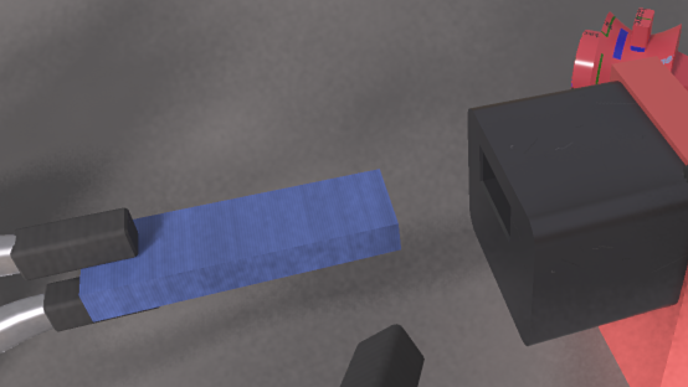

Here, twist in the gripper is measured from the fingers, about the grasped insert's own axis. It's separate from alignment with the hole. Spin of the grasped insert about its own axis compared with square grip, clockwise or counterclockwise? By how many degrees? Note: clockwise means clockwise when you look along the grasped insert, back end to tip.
0°

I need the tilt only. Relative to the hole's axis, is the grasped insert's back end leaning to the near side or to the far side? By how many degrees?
0°
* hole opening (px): (494, 193)
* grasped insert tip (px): (390, 208)
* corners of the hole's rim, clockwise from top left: (480, 147), (509, 206), (509, 240), (480, 181)
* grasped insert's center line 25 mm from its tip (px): (279, 232)
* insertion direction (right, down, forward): [0.94, -0.21, 0.28]
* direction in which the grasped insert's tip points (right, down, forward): [0.94, -0.21, 0.28]
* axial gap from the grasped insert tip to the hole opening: 25 mm
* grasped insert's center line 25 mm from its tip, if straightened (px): (279, 232)
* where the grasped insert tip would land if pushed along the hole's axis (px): (491, 186)
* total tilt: 0°
